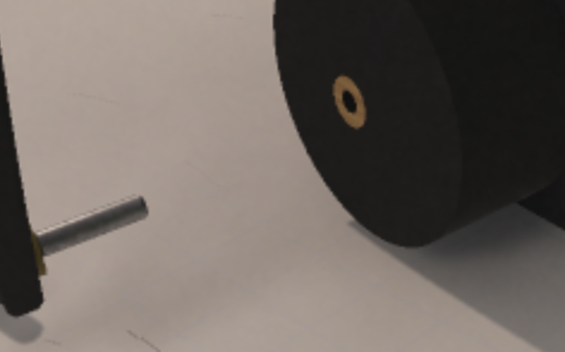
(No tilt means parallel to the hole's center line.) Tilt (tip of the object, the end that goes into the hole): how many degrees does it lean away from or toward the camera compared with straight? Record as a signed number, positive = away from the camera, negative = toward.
-8°

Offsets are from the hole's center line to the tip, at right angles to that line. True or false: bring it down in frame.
False

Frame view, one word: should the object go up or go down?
up

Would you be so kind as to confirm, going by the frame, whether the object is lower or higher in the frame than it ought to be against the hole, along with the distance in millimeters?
Lower, 3.2 mm
